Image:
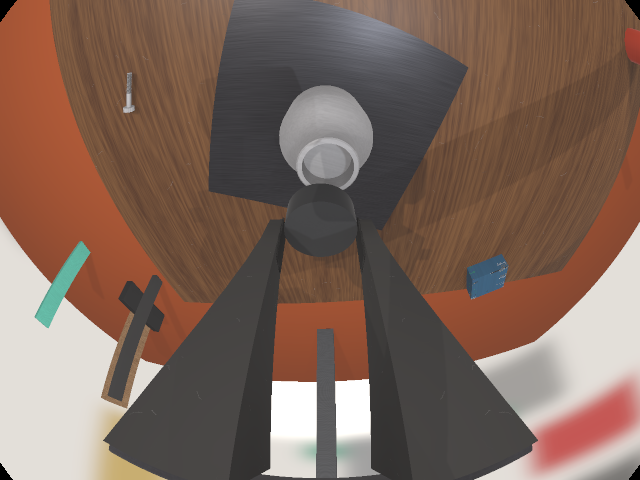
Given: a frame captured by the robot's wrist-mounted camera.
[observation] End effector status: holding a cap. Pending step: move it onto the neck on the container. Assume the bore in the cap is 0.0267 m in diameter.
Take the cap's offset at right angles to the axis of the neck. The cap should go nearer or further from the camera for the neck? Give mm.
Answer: Nearer, 21.4 mm.
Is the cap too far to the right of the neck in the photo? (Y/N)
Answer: N
